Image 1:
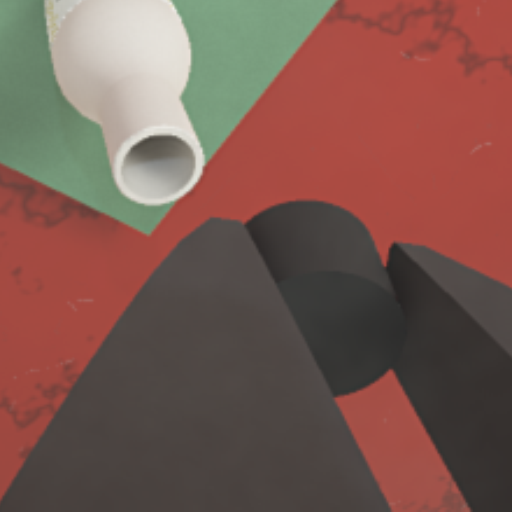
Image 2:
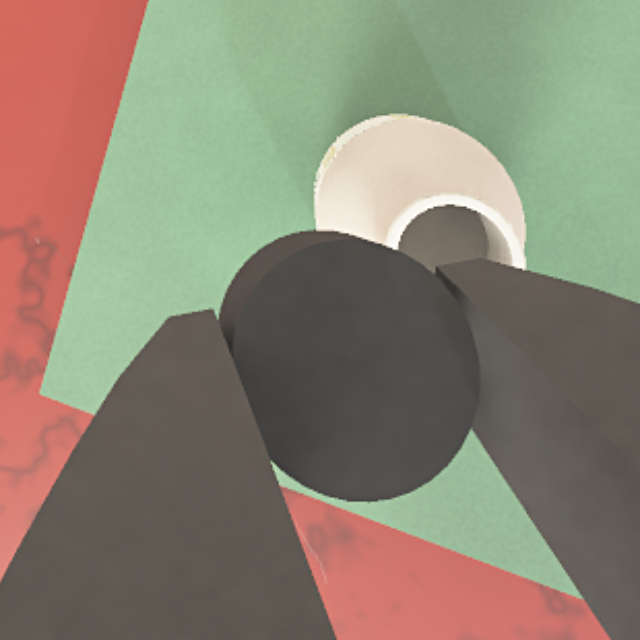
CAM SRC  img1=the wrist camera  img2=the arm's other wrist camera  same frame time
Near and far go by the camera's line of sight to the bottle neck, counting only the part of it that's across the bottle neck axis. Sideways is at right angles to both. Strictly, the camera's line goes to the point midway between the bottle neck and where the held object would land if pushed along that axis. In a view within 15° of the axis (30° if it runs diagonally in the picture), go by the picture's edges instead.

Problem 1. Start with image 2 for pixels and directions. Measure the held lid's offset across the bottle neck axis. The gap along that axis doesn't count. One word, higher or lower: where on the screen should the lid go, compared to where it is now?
higher
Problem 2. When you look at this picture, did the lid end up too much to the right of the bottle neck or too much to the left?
left
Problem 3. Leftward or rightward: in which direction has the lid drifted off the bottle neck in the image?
Leftward
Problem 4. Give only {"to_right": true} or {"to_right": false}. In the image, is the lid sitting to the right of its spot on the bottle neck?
{"to_right": false}
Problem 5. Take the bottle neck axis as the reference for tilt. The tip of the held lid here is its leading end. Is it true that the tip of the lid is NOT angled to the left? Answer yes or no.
no
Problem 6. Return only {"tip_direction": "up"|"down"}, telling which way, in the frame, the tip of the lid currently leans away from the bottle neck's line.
{"tip_direction": "down"}
